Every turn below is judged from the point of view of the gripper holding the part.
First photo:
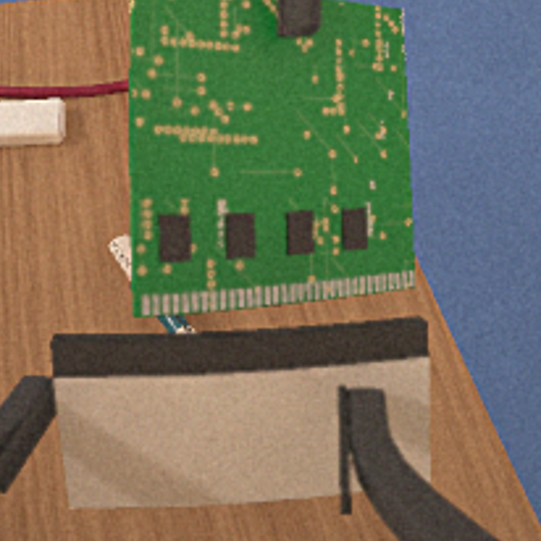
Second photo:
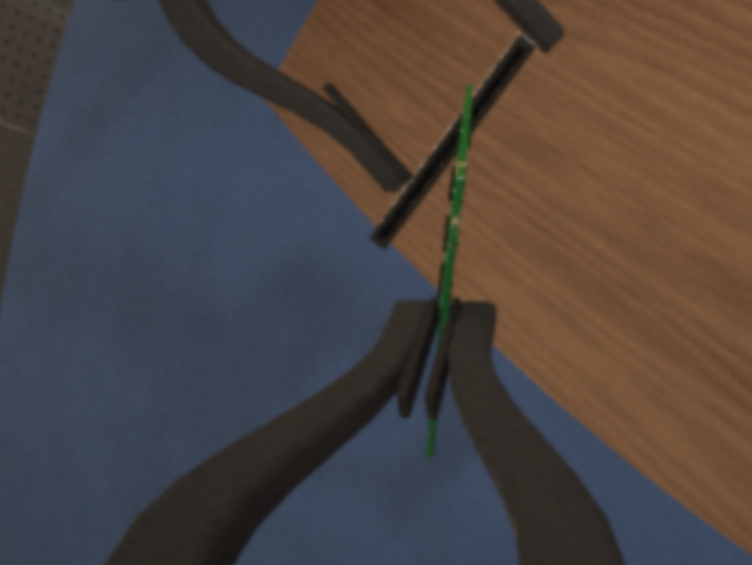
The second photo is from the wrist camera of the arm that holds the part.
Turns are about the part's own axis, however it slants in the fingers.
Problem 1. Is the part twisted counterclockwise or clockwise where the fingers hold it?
clockwise
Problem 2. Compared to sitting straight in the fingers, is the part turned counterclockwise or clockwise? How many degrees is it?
11 deg clockwise
